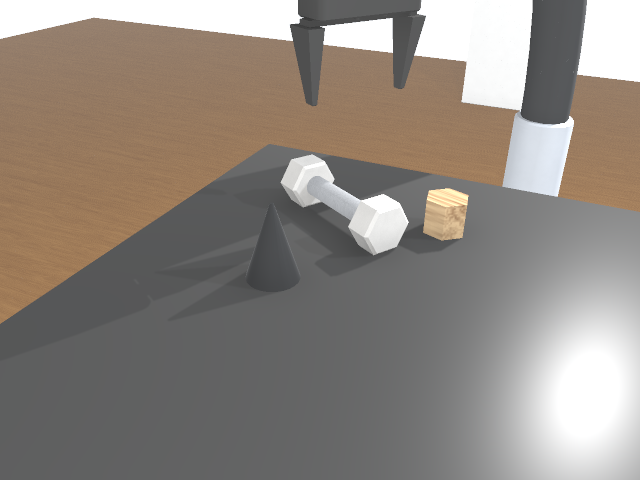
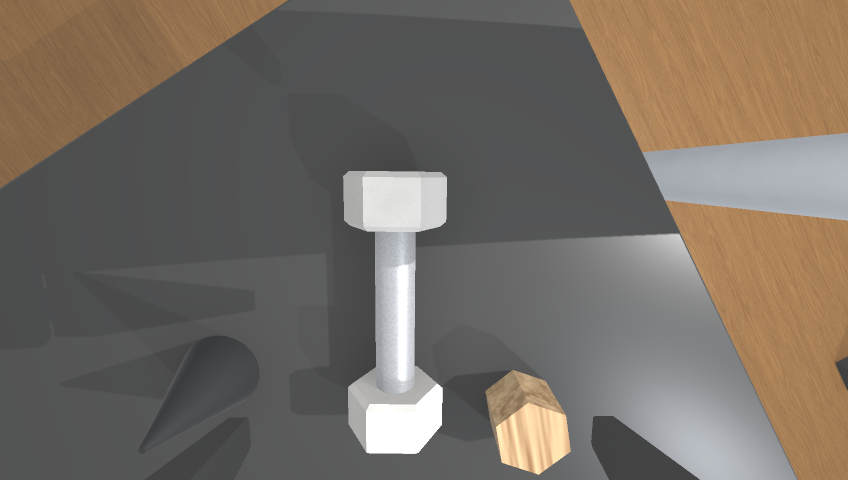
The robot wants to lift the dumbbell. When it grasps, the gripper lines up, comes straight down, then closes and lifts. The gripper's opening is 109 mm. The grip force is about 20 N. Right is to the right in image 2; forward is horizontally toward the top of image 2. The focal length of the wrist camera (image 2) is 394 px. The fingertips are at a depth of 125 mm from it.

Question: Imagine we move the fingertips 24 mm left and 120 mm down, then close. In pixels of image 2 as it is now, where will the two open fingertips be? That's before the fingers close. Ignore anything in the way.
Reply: (293, 306) and (470, 305)

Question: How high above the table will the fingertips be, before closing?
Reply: 22 mm

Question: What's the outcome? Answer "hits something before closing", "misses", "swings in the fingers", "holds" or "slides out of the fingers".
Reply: holds

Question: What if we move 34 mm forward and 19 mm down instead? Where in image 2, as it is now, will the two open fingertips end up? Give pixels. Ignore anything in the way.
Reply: (265, 309) and (576, 309)

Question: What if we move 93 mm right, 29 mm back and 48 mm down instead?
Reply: (506, 419) and (747, 418)

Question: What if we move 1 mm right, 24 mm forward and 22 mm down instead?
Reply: (273, 333) and (573, 332)

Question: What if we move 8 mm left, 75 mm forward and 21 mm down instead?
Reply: (236, 189) and (558, 189)

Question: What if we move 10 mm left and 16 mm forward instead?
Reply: (214, 385) and (563, 384)

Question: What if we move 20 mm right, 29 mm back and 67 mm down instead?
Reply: (352, 397) and (570, 396)

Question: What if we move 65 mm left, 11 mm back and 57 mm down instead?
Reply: (164, 372) and (399, 371)
